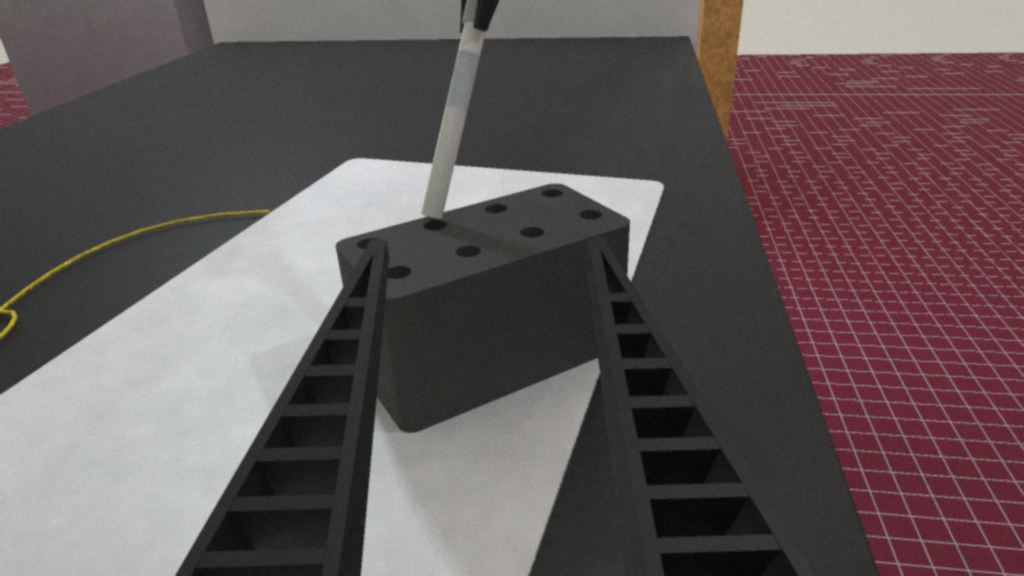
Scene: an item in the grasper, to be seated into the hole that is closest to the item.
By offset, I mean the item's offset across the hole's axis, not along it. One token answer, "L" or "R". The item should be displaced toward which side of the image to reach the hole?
R
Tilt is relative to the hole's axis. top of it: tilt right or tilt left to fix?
left
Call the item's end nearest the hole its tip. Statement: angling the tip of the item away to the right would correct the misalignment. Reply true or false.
true
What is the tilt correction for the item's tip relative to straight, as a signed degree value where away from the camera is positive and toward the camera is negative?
+23°
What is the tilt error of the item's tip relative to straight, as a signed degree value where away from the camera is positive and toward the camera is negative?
-23°
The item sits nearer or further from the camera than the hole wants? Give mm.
Further, 4.2 mm.
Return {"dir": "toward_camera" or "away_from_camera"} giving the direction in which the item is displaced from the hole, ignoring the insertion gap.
{"dir": "away_from_camera"}
